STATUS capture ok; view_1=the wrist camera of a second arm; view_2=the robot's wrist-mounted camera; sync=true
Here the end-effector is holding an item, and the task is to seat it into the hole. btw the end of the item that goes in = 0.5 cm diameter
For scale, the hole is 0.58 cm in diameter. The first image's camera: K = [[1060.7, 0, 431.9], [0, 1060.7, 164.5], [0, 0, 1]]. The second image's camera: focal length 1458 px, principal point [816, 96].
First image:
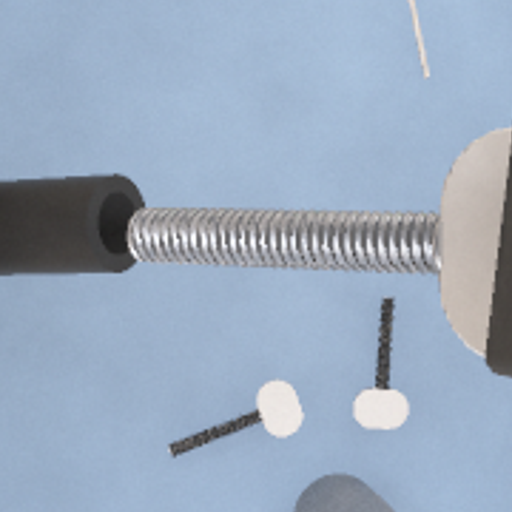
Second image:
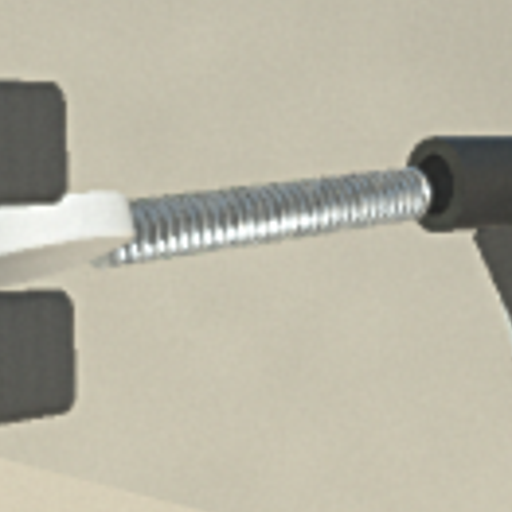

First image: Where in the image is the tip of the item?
[143, 234]

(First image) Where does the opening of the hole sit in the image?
[118, 223]

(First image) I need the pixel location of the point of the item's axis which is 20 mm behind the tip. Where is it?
[341, 240]

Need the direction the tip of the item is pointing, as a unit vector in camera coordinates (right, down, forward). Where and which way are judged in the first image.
[-0.91, 0.00, 0.41]

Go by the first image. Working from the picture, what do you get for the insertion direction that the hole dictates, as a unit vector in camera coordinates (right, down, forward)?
[-0.94, 0.05, 0.34]

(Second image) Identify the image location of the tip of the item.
[412, 193]

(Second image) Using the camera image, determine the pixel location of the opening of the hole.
[433, 184]

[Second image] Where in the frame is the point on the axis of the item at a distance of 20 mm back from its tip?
[211, 220]

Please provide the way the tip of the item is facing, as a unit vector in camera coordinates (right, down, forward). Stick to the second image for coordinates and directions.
[0.55, -0.05, 0.83]

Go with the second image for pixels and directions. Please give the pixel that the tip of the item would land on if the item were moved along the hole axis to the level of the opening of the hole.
[443, 191]

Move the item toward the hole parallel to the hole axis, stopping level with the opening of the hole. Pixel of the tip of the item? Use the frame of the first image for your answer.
[111, 235]

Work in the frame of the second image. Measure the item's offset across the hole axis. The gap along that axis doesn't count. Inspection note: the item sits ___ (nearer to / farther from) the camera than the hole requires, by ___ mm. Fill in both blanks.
Nearer to, 1.3 mm

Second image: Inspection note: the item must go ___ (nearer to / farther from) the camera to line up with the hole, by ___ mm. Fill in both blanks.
Farther from, 1.3 mm

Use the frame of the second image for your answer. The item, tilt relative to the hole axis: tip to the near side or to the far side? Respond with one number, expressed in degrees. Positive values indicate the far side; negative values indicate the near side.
+4

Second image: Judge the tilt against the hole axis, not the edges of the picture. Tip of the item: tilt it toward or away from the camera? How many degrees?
Toward, 4°

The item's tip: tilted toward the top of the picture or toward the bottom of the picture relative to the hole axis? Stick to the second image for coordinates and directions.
up

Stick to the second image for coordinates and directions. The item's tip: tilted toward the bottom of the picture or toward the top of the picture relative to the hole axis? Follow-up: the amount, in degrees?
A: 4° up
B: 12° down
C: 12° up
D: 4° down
A
